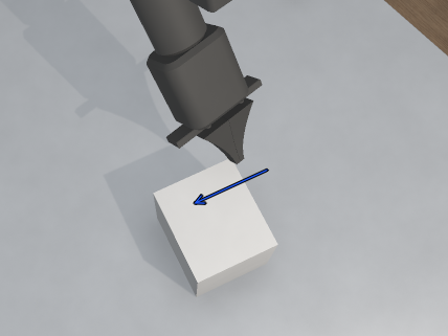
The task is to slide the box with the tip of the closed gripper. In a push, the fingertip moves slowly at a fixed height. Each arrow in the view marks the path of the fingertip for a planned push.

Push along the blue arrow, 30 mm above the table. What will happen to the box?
It slides, and turns counterclockwise by about 45° (seen from above).
